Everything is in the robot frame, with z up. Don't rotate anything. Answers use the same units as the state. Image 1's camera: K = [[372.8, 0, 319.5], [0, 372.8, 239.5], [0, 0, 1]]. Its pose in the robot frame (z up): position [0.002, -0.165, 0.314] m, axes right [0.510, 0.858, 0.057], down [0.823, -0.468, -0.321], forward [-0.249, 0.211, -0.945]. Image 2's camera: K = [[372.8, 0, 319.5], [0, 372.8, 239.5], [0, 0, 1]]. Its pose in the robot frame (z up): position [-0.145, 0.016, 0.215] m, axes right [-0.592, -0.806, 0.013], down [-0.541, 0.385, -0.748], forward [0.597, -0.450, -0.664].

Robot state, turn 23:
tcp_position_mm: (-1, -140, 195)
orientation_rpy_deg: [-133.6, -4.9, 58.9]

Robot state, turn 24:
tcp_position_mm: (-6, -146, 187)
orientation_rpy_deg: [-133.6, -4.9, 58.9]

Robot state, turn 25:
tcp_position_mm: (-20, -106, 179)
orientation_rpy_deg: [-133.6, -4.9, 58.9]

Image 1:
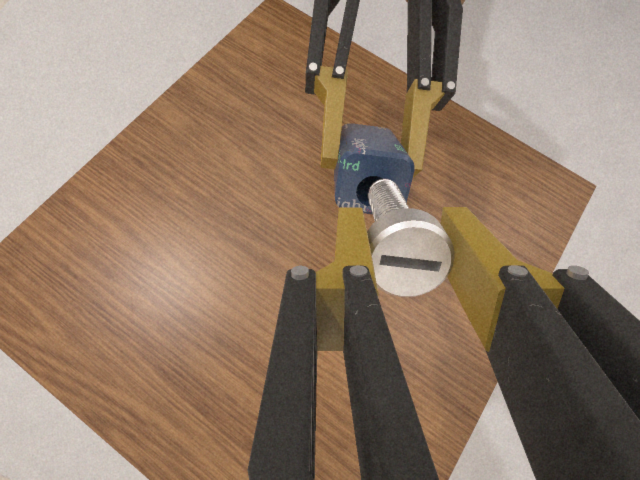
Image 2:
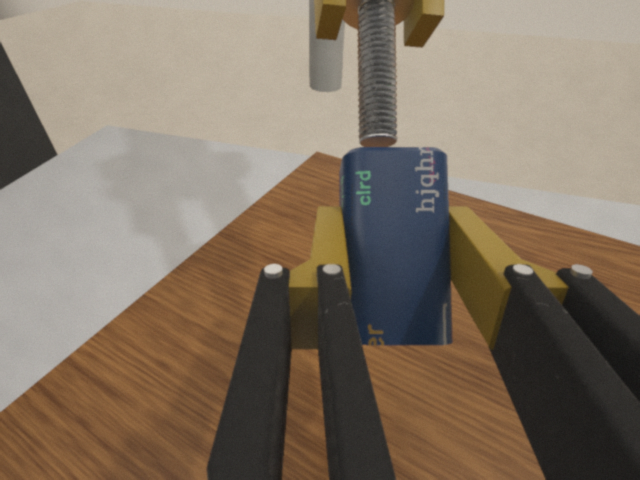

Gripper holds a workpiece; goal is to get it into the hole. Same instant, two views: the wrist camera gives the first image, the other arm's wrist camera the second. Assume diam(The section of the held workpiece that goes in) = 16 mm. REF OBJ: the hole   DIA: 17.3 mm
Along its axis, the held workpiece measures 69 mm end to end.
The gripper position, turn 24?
(-6, -146, 187)
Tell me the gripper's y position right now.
-106 mm
